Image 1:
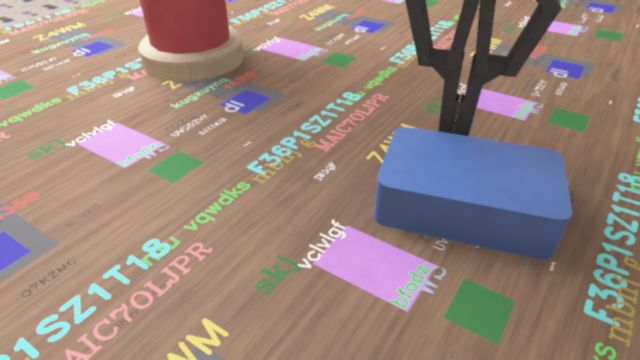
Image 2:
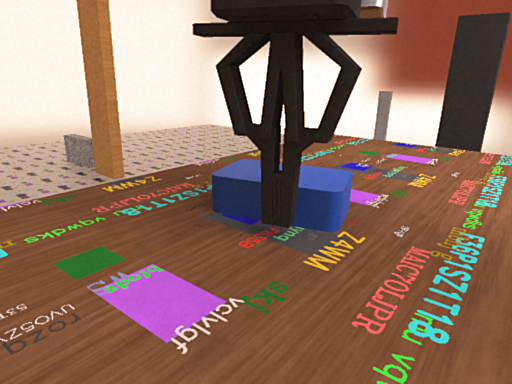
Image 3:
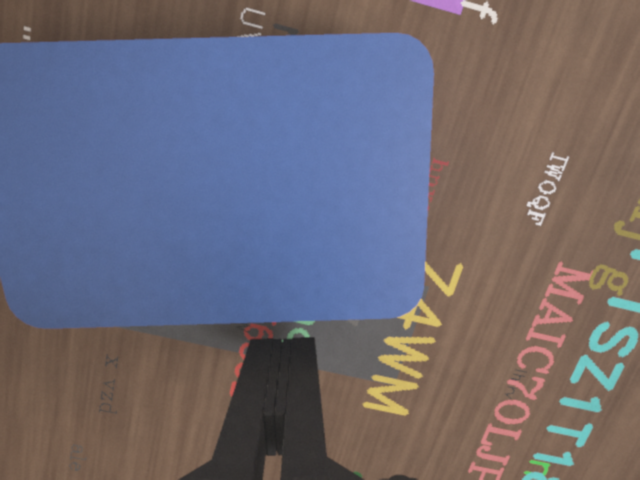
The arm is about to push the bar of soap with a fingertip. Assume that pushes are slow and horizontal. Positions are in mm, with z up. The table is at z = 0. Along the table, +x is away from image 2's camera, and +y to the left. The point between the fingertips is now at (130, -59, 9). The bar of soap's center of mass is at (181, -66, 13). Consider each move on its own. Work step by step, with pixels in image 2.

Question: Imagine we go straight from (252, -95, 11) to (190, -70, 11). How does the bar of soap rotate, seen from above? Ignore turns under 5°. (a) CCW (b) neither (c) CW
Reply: Center of mass: (283, 190)
Path: (308, 170) to (287, 190)
The line of the push goes through the center of mass.
That leaves almost no lever to turn it.
Answer: b

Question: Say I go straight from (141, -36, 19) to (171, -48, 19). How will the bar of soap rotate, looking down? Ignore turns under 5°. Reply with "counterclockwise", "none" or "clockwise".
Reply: Center of mass: (283, 190)
Path: (240, 200) to (258, 187)
Looking along the push, its line passes 13 mm left of the center of mass.
Pushing on the left turns it clockwise.
Answer: clockwise

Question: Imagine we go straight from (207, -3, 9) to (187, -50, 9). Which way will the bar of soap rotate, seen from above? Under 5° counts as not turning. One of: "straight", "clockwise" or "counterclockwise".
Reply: Center of mass: (283, 190)
Path: (203, 183) to (262, 192)
The line of the push goes through the center of mass.
That leaves almost no lever to turn it.
Answer: straight

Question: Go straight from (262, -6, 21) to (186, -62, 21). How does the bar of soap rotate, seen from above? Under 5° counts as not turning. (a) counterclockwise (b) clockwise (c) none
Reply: Center of mass: (283, 190)
Path: (213, 155) to (278, 178)
Looking along the push, its line passes 1 mm left of the center of mass.
That leaves almost no lever to turn it.
Answer: c

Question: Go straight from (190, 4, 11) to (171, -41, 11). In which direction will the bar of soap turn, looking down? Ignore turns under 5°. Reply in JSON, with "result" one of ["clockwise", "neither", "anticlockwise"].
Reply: Center of mass: (283, 190)
Path: (189, 187) to (248, 197)
Looking along the push, its line passes 18 mm right of the center of mass.
Pushing on the right turns it counterclockwise.
Answer: {"result": "anticlockwise"}

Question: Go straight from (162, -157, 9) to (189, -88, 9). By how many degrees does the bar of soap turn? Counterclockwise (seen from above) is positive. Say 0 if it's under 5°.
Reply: Center of mass: (283, 190)
Path: (417, 208) to (311, 193)
Looking along the push, its line passes 16 mm right of the center of mass.
Pushing on the right turns it counterclockwise.
Answer: 11
